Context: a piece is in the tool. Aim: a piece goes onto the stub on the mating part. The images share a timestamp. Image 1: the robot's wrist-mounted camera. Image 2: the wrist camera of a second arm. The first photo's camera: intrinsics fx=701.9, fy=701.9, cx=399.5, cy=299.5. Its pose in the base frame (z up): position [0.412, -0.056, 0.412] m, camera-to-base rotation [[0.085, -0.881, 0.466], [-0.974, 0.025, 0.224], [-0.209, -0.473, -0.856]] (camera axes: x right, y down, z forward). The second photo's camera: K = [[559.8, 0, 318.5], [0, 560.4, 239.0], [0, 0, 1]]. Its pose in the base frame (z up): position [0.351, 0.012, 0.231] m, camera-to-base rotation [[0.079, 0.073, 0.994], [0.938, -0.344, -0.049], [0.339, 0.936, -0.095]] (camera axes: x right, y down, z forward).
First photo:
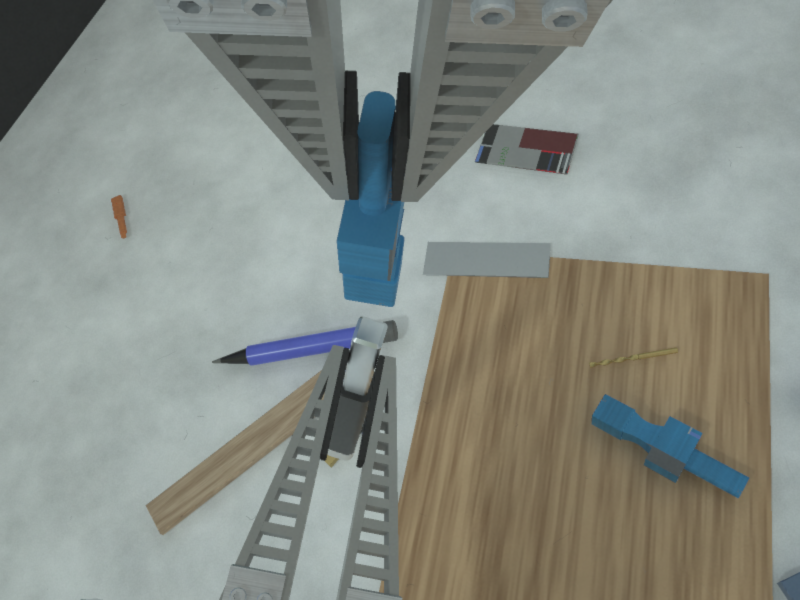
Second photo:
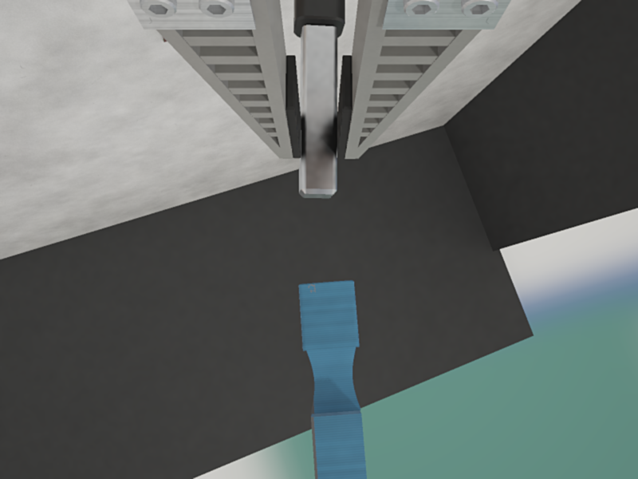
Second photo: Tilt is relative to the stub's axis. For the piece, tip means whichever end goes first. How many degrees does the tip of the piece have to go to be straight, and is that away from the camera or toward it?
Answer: 7°, toward the camera
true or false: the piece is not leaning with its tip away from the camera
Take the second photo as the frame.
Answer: false
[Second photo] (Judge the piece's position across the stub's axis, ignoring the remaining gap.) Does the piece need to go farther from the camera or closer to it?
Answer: Closer to the camera, by 5 mm.
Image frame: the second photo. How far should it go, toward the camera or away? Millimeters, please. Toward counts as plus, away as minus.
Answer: +5 mm
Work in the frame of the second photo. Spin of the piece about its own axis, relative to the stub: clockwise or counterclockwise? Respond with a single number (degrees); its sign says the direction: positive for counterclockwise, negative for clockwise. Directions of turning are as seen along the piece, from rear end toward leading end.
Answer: 7
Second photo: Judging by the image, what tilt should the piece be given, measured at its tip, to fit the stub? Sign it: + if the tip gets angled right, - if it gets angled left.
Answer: 5°
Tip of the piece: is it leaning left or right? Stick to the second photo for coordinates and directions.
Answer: Left.
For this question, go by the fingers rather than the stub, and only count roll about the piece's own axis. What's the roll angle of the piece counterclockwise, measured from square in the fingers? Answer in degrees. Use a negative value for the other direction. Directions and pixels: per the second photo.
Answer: -9
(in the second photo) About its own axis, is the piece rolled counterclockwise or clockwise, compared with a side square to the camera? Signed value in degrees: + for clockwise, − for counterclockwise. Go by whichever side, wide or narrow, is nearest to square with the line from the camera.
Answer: 0
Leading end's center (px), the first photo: (373, 280)
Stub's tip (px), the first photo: (370, 331)
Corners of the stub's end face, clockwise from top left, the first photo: (362, 317), (384, 324), (378, 344), (355, 337)
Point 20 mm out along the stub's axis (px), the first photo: (377, 304)
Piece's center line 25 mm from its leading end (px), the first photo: (373, 245)
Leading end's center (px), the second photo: (326, 285)
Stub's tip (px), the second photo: (317, 196)
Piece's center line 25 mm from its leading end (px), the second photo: (332, 370)
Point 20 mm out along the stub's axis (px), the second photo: (317, 264)
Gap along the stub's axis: 26 mm
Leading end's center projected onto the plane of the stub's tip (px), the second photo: (326, 198)
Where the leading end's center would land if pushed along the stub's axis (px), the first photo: (365, 316)
